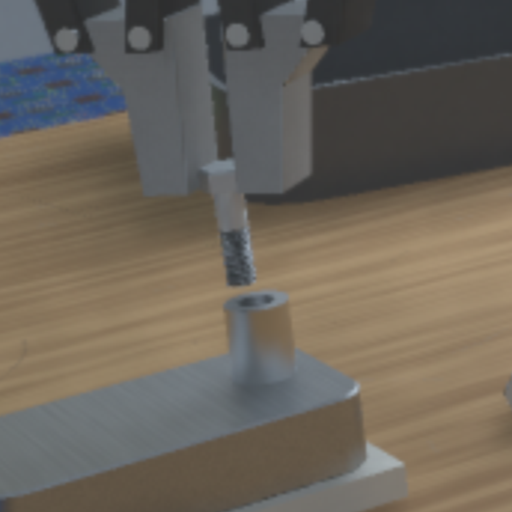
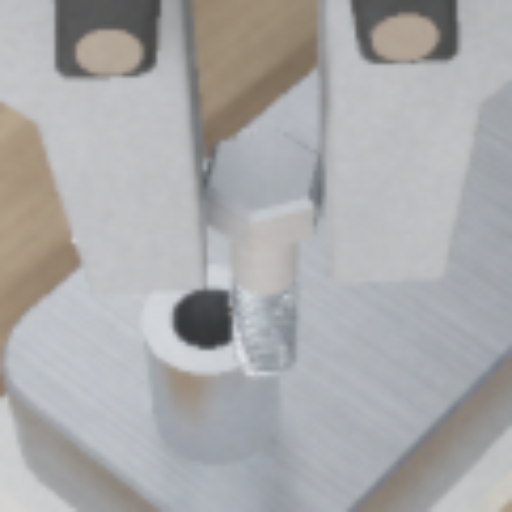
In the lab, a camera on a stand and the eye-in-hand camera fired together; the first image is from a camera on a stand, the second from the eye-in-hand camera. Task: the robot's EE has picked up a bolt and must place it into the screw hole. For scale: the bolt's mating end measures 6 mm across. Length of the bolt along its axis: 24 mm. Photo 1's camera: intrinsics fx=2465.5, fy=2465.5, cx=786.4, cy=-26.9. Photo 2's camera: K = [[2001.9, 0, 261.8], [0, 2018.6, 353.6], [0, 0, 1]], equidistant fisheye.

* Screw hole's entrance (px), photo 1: [256, 301]
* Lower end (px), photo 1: [241, 283]
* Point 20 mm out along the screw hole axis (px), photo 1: [244, 202]
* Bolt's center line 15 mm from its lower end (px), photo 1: [231, 210]
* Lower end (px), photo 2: [265, 352]
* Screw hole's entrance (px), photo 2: [209, 318]
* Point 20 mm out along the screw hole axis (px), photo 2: [196, 173]
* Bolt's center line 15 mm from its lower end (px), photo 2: [264, 243]
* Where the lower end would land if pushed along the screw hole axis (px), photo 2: [265, 364]
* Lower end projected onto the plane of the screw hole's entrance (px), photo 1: [242, 291]
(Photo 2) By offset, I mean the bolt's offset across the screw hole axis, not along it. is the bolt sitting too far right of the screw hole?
yes
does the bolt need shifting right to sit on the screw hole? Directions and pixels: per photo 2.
no
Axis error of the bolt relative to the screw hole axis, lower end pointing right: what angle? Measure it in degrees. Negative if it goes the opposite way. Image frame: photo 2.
-1
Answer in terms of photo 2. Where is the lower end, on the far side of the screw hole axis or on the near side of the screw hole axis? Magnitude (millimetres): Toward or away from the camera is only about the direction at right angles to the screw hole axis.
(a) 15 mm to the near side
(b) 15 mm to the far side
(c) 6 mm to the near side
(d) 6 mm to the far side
c
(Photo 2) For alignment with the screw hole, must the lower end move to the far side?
Yes
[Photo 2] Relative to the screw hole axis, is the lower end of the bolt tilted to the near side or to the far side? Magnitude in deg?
1 degree to the near side
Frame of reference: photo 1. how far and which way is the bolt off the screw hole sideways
2 mm left
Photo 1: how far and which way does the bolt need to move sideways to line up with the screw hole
2 mm right
